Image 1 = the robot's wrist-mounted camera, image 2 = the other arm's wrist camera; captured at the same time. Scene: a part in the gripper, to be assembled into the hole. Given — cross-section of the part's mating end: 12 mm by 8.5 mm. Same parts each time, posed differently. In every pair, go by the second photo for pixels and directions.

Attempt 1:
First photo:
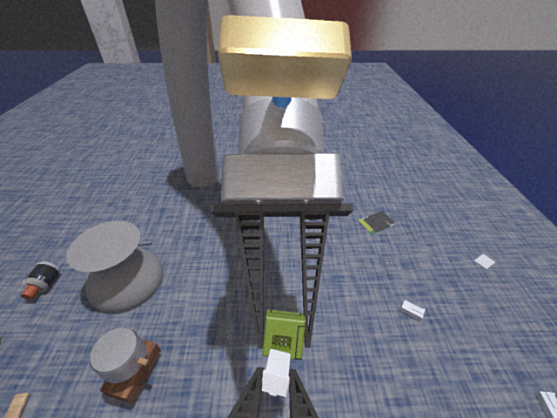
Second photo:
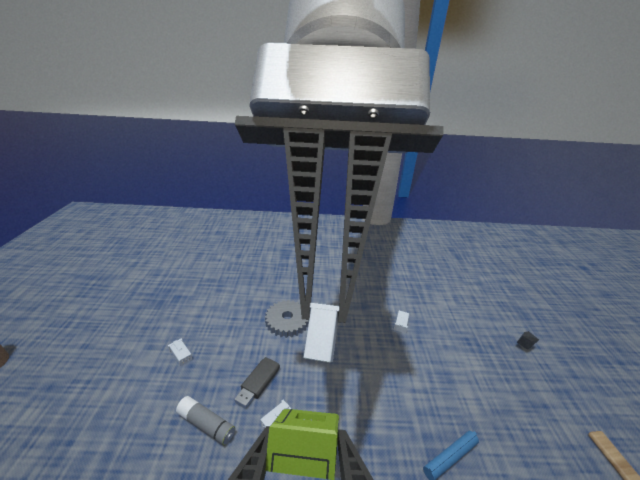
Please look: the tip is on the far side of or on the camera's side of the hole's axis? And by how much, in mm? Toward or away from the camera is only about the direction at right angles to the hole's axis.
Camera's side, 1.2 mm
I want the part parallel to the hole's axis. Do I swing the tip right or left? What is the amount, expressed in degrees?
Right, 4°
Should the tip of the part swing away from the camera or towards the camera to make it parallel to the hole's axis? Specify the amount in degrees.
Away, 3°
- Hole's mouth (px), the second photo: [311, 417]
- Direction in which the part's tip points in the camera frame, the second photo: [-0.15, 0.94, -0.30]

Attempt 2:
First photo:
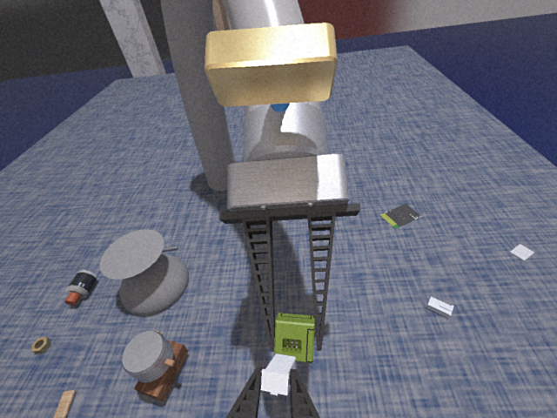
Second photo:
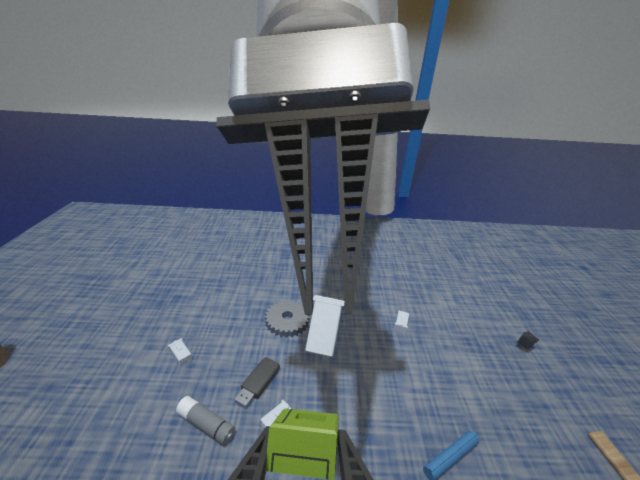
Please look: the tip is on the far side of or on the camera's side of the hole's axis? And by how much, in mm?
Camera's side, 2.5 mm
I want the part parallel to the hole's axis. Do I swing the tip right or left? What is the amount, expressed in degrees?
Right, 7°
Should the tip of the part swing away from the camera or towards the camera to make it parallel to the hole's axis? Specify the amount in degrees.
Towards, 6°
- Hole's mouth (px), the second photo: [311, 417]
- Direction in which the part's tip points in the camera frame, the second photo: [-0.19, 0.97, -0.14]
